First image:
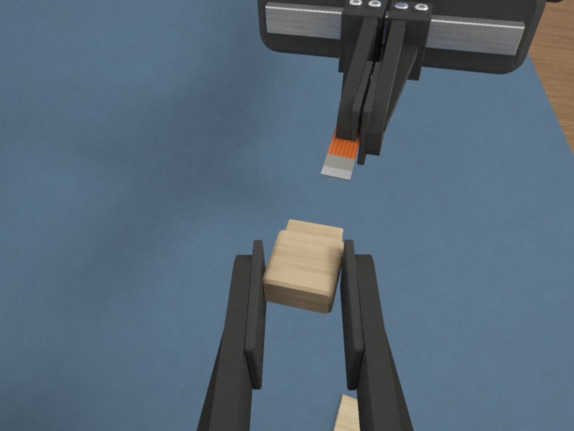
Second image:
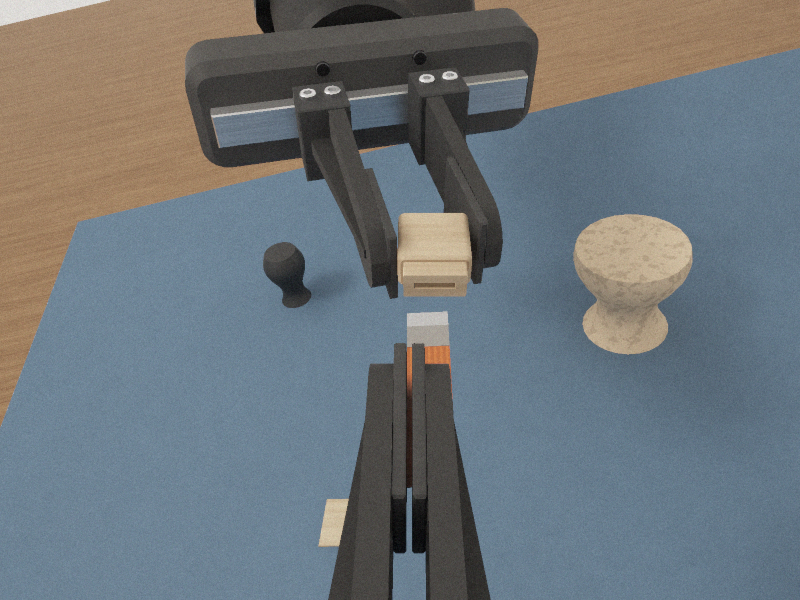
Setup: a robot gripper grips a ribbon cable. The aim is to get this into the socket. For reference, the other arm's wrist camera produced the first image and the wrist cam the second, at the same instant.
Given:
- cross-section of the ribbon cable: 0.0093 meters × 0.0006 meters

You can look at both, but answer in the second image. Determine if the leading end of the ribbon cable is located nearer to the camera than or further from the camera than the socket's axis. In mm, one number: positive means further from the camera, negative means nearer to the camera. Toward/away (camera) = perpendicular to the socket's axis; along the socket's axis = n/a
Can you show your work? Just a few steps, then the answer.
The second image: tip at (427, 313), socket at (435, 286)
The first image: tip at (335, 177), socket at (315, 232)
Let g be the gap along the axis, d the offset away from the second image's camera, and s the offset to the right in the second image
s ≈ -2.1 mm
In the second image it looks 6.1 mm out along the axis: 0.71 g + 0.71 d + 0.01 s = 6.1
In the first image it looks 18.0 mm out along the axis: 0.77 g - 0.64 d - 0.08 s = 18.0
Solving: g = 16.6 mm, d = -7.9 mm
Answer: -7.9
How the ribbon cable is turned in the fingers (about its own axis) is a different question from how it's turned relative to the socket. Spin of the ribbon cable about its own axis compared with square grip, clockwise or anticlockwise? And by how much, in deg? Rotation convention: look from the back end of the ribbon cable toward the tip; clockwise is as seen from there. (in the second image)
4° anticlockwise
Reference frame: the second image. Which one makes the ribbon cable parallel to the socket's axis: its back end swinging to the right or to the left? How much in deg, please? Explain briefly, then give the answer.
Tip at (427, 313)
10 mm back along its center line: (428, 347)
If it were straight, that would be at (428, 347)
The difference has a component of 0.0 px to the right
At about 4.61 px/mm, that's 0.0 / 4.61 = 0.0 mm
Its back end leans asin(0.0 / 10) = 0° that way
Answer: 0°
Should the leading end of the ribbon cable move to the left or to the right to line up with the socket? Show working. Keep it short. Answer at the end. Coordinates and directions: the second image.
Tip at (427, 313), socket at (435, 286)
Gap along the axis ≈ 16.7 mm
Pushed straight in, it lands at (425, 263)
Its miss has a component of 8.3 px to the left
Scale that way ≈ 3.99 px/mm
Offset = 8.3 / 3.99 = 2.1 mm
Answer: Right
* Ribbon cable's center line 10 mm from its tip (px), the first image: (340, 157)
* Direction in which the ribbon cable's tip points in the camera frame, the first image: [-0.26, 0.71, -0.65]
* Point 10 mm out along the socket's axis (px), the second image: (436, 315)
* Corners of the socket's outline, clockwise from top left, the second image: (415, 284), (455, 284), (454, 288), (415, 288)
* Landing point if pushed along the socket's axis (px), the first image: (324, 215)
